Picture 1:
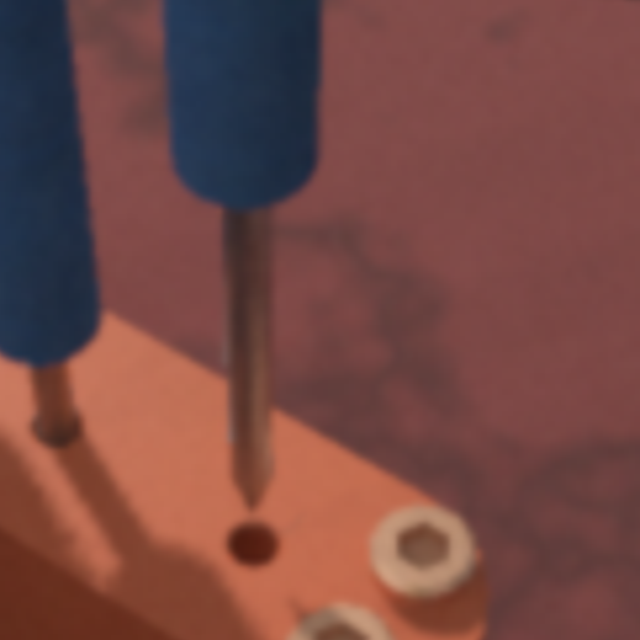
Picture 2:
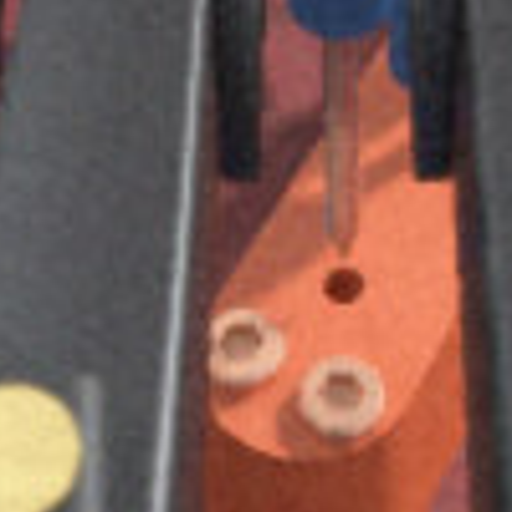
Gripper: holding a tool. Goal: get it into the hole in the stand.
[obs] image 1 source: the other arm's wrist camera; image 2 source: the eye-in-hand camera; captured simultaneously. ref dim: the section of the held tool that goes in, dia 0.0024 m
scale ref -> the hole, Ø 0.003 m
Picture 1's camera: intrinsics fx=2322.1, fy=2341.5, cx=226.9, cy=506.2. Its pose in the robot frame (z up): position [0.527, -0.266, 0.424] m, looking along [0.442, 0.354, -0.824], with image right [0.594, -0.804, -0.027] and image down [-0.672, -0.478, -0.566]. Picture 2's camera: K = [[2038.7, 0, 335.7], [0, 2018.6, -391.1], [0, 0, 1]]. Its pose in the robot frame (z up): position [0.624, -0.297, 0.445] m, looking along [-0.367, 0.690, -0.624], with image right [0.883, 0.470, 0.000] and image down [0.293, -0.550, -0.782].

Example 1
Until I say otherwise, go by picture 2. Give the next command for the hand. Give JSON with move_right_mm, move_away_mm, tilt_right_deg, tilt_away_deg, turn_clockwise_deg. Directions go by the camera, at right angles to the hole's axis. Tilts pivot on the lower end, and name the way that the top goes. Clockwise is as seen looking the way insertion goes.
{"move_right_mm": 0.0, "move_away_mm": 0.0, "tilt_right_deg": 1, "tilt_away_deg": 0, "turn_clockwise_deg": 0}
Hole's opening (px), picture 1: (253, 544)
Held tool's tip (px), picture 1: (252, 511)
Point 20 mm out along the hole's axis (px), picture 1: (246, 318)
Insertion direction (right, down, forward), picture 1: [0.03, 0.57, 0.82]
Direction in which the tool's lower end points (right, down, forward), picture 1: [0.02, 0.56, 0.83]
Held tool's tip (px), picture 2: (343, 259)
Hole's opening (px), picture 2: (342, 285)
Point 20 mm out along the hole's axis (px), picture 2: (343, 114)
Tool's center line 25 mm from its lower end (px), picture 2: (340, 36)
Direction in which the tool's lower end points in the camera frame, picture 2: [0.01, 0.78, 0.63]
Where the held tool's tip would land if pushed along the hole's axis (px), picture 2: (343, 284)
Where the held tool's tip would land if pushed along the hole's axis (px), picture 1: (253, 543)

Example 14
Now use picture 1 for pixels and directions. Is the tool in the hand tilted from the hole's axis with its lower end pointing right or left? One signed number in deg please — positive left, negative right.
0
